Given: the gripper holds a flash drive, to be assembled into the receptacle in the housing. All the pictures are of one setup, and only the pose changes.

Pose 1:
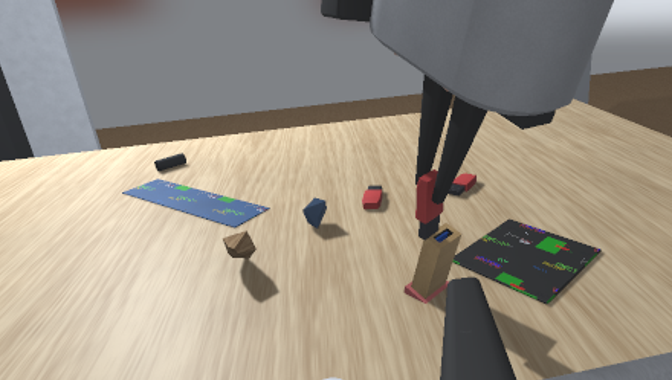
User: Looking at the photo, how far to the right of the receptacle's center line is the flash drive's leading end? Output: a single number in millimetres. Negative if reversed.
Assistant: -7.6

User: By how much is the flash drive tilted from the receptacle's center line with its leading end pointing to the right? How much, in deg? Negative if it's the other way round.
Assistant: 11
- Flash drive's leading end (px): (429, 233)
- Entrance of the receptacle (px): (443, 235)

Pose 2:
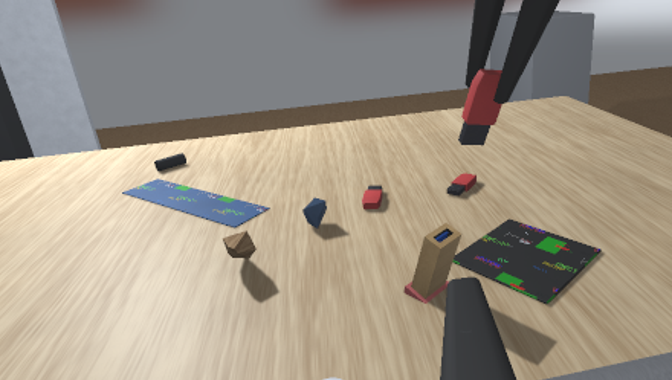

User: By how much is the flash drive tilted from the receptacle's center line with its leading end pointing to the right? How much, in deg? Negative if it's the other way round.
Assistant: -1
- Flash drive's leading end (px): (470, 142)
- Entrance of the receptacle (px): (443, 235)

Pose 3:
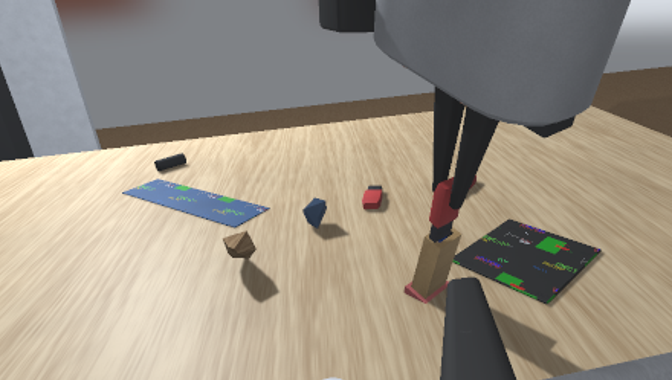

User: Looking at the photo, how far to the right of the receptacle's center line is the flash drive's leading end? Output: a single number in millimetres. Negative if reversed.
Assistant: -1.8

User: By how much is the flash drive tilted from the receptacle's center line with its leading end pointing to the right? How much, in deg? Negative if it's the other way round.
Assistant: 3
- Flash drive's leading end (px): (439, 236)
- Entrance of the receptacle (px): (443, 235)

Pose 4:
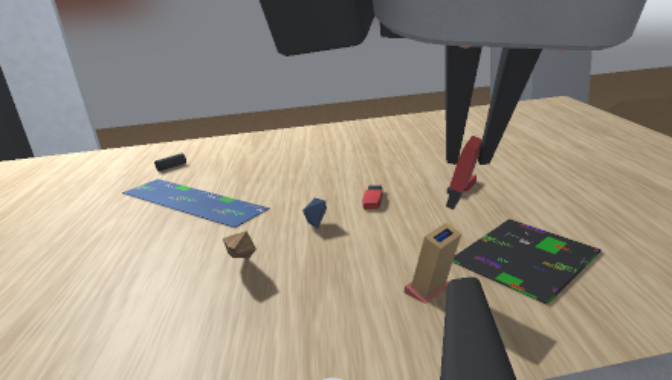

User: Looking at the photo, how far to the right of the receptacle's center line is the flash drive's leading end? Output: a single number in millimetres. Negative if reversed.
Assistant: -0.1

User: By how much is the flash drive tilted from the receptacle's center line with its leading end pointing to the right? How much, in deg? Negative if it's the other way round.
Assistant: -2
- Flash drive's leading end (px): (453, 202)
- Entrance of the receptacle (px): (443, 235)
